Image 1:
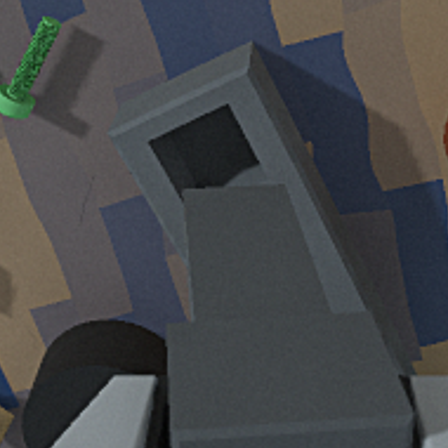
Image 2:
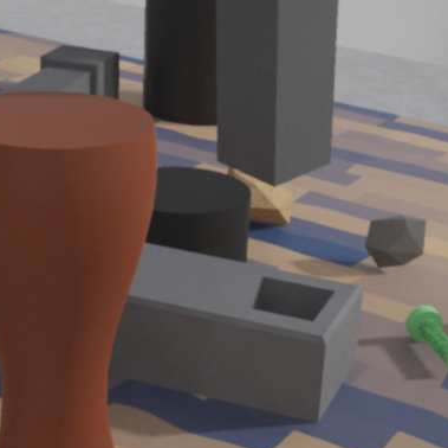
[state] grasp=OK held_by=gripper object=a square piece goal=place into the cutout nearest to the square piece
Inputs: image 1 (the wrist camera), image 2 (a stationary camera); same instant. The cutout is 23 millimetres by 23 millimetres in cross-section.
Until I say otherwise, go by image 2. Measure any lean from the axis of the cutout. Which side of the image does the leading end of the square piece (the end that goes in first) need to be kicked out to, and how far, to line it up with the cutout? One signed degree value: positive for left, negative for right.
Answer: 3°
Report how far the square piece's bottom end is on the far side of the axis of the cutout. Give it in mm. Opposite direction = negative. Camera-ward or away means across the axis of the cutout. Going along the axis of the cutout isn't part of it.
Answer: -6
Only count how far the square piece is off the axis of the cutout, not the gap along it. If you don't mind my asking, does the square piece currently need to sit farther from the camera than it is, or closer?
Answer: farther
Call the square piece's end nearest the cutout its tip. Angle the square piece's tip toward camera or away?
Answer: toward
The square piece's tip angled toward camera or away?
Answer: away
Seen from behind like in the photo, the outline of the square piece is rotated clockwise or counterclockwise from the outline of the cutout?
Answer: clockwise
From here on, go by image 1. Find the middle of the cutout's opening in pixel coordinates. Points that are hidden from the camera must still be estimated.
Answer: (208,160)
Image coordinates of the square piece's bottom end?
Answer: (235,233)
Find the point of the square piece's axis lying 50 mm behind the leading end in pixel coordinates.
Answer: (257,342)
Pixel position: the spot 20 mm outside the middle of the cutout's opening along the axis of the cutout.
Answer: (202,189)
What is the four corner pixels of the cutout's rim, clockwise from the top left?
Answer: (147,141), (228,103), (268,179), (189,214)
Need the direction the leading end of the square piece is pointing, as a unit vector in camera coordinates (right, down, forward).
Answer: [-0.12, -0.55, 0.83]
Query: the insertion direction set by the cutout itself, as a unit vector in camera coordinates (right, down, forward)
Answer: [0.00, -0.59, 0.81]
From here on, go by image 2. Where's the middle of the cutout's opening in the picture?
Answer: (287,298)
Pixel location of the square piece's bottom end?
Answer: (274,162)
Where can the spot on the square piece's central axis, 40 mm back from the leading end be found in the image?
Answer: (277,17)
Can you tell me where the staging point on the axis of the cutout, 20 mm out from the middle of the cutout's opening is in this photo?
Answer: (292,234)
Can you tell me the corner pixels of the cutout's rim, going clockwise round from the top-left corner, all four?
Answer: (262,276), (335,291), (313,321), (236,305)
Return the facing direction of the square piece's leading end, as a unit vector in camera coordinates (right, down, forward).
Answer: [-0.03, 0.86, 0.51]
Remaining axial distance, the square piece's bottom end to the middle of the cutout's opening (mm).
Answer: 43 mm
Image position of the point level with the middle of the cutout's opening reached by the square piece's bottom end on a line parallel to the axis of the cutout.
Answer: (263,304)
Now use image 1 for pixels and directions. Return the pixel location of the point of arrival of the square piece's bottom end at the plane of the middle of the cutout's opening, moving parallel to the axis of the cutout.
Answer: (242,163)
